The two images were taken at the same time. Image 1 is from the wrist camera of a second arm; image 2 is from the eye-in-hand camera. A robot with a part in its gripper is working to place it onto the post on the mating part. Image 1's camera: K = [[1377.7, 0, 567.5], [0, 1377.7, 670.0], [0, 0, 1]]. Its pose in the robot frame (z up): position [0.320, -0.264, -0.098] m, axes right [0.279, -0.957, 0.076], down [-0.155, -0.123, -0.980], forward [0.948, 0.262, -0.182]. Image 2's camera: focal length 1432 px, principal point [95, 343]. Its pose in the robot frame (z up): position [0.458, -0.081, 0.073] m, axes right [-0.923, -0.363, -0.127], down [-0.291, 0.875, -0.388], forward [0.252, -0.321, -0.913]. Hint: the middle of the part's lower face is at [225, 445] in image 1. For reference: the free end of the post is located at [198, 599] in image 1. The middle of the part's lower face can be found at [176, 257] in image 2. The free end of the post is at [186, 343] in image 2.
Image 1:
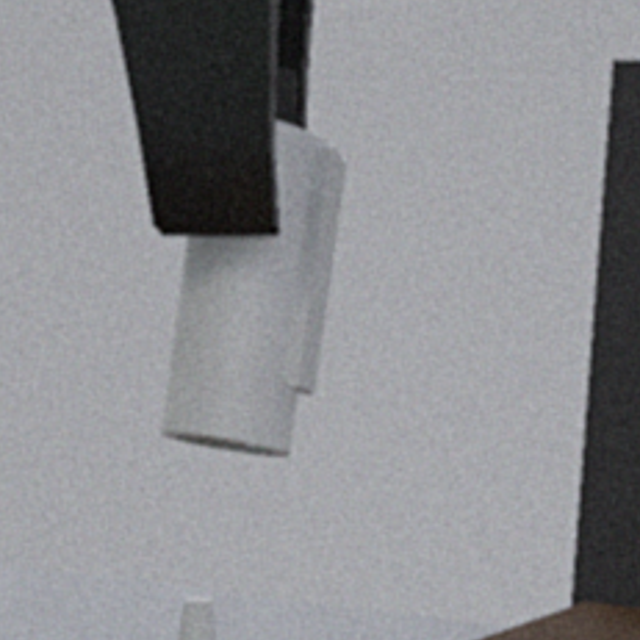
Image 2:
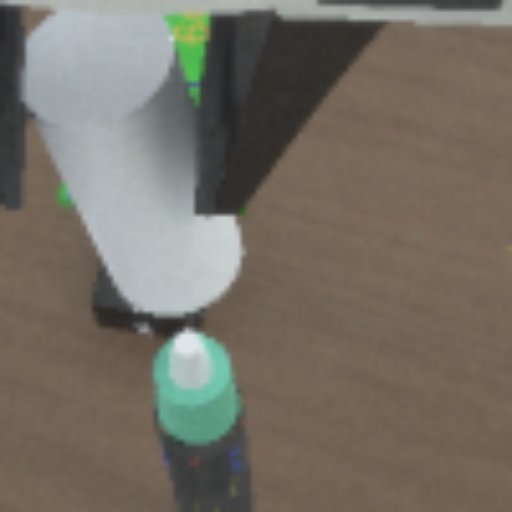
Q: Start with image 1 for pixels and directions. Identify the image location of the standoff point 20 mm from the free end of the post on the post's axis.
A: [201, 463]
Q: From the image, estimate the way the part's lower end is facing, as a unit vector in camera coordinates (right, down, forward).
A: [-0.15, 0.99, 0.04]
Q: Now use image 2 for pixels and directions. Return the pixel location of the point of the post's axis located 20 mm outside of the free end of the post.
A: [177, 288]
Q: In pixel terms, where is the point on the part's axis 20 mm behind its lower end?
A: [143, 178]
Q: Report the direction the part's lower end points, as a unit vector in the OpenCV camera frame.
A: [0.26, 0.45, 0.85]
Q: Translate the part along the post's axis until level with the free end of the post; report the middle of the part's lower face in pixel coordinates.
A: [188, 323]
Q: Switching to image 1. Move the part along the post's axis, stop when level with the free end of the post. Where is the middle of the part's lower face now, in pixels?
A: [220, 601]
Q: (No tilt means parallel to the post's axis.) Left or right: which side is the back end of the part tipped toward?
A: Right
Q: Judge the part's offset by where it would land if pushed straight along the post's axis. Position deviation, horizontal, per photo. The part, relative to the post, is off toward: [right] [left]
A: Right
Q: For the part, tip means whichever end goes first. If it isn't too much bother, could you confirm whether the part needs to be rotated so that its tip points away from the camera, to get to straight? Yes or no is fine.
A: Yes
